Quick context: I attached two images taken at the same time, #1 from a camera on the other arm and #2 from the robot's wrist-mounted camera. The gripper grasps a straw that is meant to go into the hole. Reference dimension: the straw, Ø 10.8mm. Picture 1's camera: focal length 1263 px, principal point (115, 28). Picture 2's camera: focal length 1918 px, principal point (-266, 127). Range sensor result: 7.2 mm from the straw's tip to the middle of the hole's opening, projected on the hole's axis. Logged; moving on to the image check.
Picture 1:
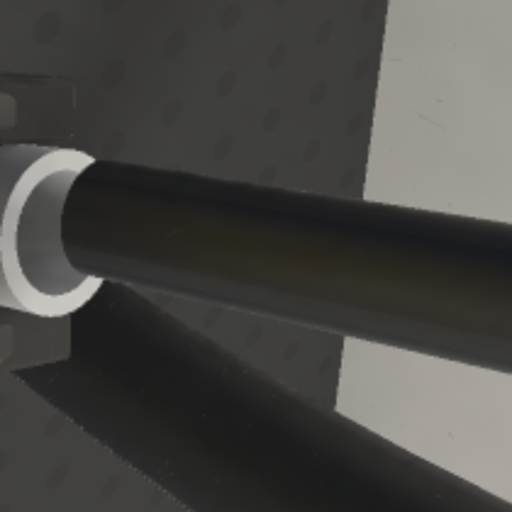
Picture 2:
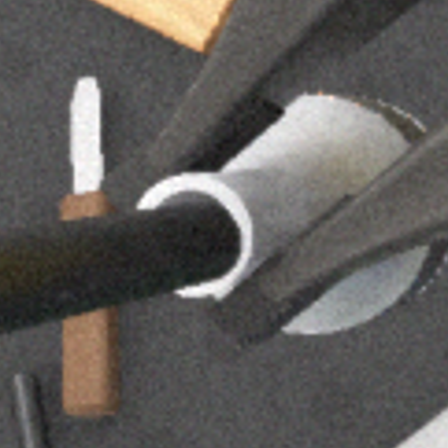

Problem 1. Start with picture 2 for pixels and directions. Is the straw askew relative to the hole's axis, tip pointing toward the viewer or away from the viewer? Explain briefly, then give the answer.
Tip at (201, 241)
50 mm back along its center line: (33, 275)
If it were straight, that would be at (68, 268)
The difference has a component of 36.7 px away from the viewer
At about 8.85 px/mm, that's 36.7 / 8.85 = 4.1 mm
Its tail end leans asin(4.1 / 50) = 5° that way, so its tip points toward the viewer
Answer: toward
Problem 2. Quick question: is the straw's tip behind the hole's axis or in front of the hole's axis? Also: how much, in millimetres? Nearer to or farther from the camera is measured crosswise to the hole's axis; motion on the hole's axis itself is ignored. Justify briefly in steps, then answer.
Picture 2: tip at (201, 241), hole at (191, 235)
Picture 1: tip at (98, 217), hole at (62, 232)
Let g be the gap along the axis, d the offset away from picture 2's camera, and s the offset downward in picture 2
s ≈ 1.1 mm
In picture 2 it looks -1.2 mm out along the axis: 0.29 g + 0.96 d - 0.01 s = -1.2
In picture 1 it looks 3.1 mm out along the axis: 0.72 g + 0.67 d + 0.19 s = 3.1
Solving: g = 7.2 mm, d = -3.4 mm
Answer: 3.4 mm in front
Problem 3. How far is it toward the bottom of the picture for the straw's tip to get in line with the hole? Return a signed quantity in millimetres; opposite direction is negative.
-1.1
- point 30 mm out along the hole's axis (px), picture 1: (320, 278)
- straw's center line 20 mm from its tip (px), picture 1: (284, 253)
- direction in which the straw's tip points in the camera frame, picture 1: [-0.78, -0.06, 0.62]
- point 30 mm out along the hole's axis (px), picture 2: (118, 248)
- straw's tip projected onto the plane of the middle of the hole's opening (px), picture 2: (217, 238)
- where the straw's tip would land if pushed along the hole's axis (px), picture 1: (44, 208)
